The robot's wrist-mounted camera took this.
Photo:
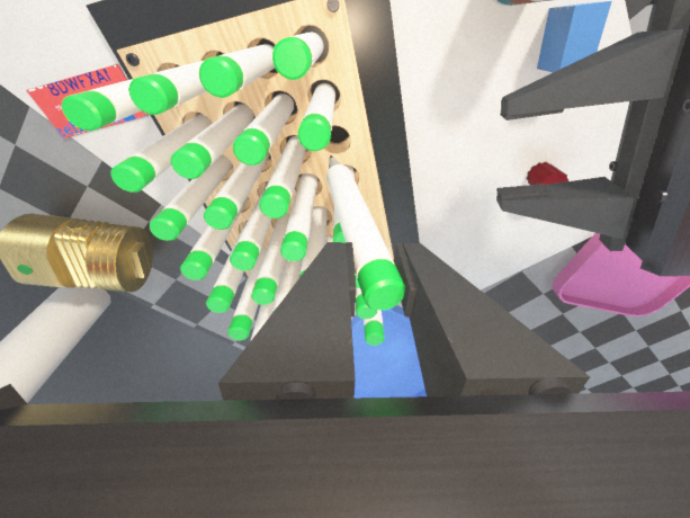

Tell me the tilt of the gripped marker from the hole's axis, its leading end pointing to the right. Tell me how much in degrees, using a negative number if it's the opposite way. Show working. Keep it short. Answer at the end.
Leading end at x=330, y=156
50 mm back along its center line: x=348, y=201
If it were straight, that would be at x=326, y=201
The difference has a component of 22.1 px to the right
At about 2.44 px/mm, that's 22.1 / 2.44 = 9.1 mm
Its rear end leans asin(9.1 / 50) = 10° that way, so its leading end points to the left
=> -10
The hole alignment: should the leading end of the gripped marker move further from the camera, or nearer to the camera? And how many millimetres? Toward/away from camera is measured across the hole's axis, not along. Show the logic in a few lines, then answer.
Leading end at x=330, y=156, hole at x=335, y=141
Gap along the axis ≈ 17.7 mm
Pushed straight in, it lands at x=331, y=145
Its miss has a component of 4.3 px further from the camera
Scale that way ≈ 1.63 px/mm
Offset = 4.3 / 1.63 = 2.6 mm
=> nearer, 2.6 mm
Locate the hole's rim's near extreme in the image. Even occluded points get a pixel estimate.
x=336, y=125
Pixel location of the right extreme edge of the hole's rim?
x=350, y=142
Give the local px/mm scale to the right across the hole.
1.7
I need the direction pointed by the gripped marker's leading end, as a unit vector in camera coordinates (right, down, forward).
[-0.21, -0.55, 0.81]
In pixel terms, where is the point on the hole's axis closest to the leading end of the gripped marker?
x=334, y=151
